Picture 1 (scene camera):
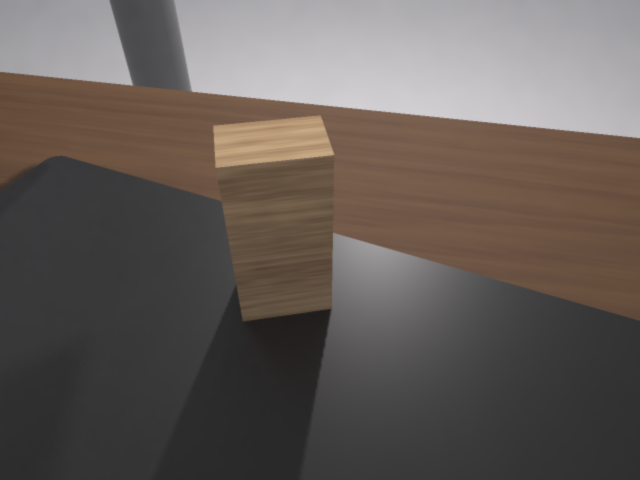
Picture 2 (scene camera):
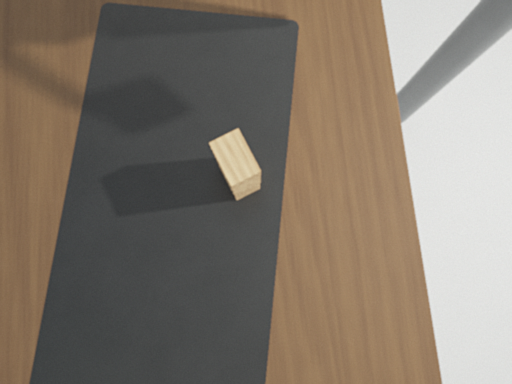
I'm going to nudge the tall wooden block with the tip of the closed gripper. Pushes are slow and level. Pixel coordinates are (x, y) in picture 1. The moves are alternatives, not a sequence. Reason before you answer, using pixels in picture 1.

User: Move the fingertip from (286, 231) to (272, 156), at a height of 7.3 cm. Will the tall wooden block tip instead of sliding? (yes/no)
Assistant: Center of mass: (278, 226)
The push is 7.3 cm up, and the edge of the base is 1.3 cm past the center of mass.
Tipping takes table friction over about 0.2, and most tables have more.
Answer: yes

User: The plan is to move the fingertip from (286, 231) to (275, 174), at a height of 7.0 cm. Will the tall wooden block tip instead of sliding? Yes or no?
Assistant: Center of mass: (278, 226)
The push is 7.0 cm up, and the edge of the base is 1.3 cm past the center of mass.
Tipping takes table friction over about 0.2, and most tables have more.
Answer: Yes
